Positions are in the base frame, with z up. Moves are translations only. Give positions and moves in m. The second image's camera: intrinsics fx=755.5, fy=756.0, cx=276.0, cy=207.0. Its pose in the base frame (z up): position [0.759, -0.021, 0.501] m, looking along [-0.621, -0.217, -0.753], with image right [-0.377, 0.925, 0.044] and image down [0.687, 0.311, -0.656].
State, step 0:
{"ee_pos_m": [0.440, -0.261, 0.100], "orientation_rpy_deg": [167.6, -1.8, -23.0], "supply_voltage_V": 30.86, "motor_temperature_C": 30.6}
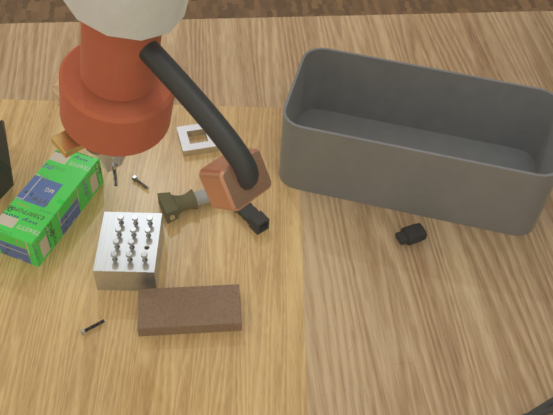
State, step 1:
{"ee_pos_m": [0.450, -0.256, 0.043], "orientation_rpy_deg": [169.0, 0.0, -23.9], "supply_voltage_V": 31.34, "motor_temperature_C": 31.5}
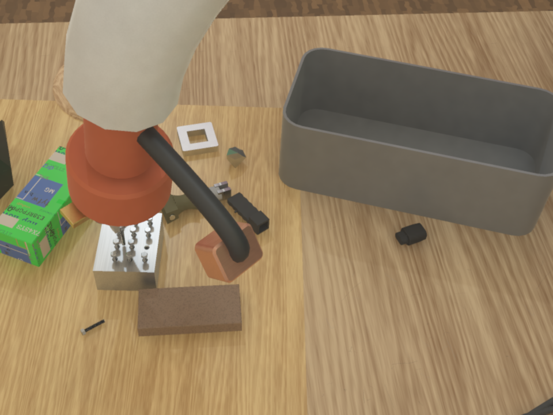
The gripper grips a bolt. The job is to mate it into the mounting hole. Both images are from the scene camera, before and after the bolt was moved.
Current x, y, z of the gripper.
[0.450, -0.256, 0.043]

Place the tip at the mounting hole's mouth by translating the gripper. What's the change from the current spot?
[-0.006, 0.017, -0.002]

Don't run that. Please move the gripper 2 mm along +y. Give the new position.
[0.450, -0.254, 0.043]

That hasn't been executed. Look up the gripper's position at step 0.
[0.440, -0.261, 0.100]
